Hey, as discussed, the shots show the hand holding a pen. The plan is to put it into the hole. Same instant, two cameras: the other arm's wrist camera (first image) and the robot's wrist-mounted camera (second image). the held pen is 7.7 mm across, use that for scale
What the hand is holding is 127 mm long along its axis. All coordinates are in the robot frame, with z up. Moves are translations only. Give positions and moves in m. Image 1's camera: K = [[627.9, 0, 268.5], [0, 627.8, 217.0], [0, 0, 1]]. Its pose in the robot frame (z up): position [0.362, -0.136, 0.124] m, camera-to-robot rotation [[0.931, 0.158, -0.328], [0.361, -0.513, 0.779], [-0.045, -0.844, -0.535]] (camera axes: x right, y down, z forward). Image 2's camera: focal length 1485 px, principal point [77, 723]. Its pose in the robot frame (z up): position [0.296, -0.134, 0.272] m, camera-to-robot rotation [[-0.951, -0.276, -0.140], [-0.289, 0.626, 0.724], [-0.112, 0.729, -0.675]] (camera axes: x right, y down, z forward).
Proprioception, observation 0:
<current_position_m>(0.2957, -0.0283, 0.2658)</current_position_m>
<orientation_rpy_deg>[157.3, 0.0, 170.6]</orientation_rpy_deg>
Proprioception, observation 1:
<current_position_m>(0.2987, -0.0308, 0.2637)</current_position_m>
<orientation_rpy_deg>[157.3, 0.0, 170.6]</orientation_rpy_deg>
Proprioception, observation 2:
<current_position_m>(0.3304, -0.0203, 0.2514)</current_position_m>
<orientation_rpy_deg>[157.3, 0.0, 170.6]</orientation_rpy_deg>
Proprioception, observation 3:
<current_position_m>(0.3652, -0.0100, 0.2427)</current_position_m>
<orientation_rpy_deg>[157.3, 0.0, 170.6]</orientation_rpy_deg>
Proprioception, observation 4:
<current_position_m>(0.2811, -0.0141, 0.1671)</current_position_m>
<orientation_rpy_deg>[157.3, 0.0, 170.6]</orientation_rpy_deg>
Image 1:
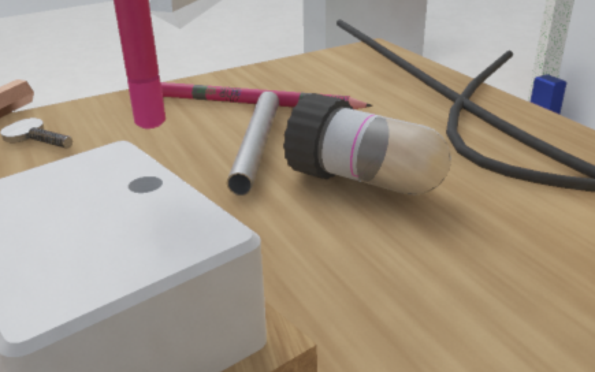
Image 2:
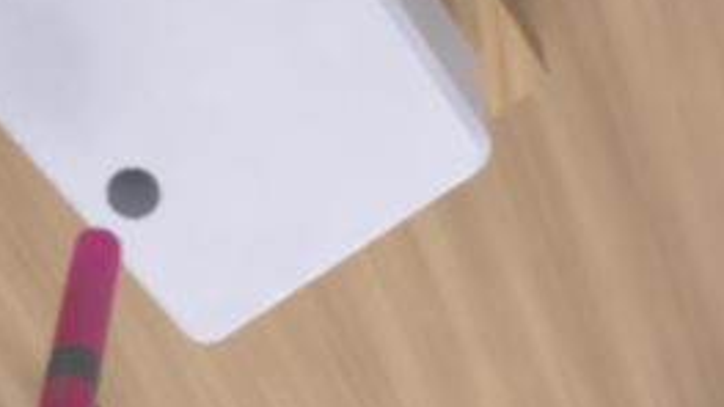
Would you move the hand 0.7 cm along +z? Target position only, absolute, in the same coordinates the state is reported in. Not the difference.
(0.2811, -0.0141, 0.1741)
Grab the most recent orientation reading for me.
[157.3, 0.0, 170.6]
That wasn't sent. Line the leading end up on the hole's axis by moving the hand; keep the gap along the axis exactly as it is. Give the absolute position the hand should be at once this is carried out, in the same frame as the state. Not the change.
(0.2774, -0.0154, 0.1671)
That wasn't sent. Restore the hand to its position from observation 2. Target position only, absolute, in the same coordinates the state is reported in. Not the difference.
(0.3304, -0.0203, 0.2514)
